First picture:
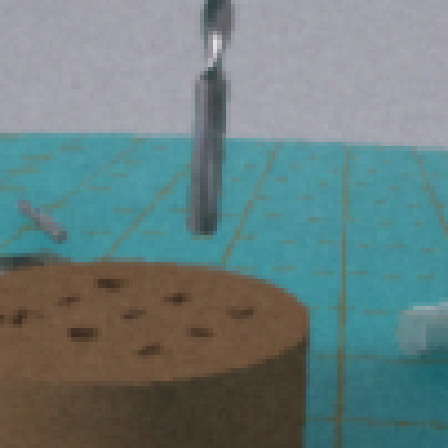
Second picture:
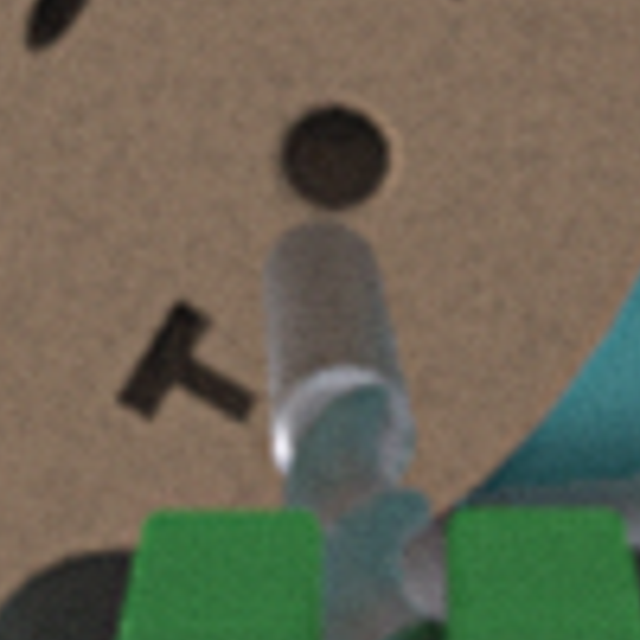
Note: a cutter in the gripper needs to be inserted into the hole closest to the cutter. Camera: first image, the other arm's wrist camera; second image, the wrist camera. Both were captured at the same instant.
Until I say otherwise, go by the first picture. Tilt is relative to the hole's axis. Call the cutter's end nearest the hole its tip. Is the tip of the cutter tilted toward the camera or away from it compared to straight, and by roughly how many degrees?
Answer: Toward the camera, 2°

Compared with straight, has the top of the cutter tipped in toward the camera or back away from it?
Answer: It has tipped 2 degrees back away from the camera.

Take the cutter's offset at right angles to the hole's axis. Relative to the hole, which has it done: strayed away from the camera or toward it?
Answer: toward

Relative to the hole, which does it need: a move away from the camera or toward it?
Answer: away

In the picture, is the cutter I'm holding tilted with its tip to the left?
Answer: Yes

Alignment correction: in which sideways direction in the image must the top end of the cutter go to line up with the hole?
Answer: Left

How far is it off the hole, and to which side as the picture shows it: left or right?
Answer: 1.0 mm to the left

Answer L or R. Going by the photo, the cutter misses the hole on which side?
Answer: L
